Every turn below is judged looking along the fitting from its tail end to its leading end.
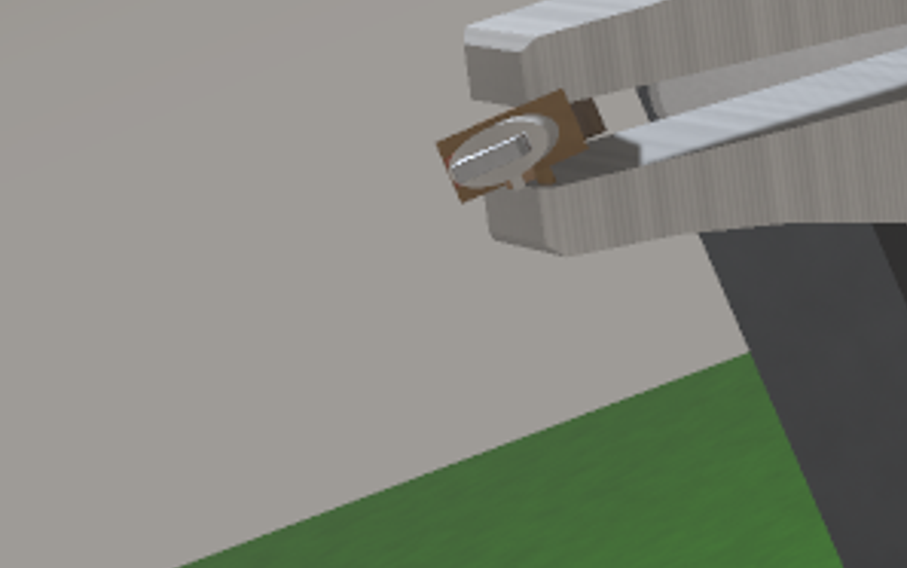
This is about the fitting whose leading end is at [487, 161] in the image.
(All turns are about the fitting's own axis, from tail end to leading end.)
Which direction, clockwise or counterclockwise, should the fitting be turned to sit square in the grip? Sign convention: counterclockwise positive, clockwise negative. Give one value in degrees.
16
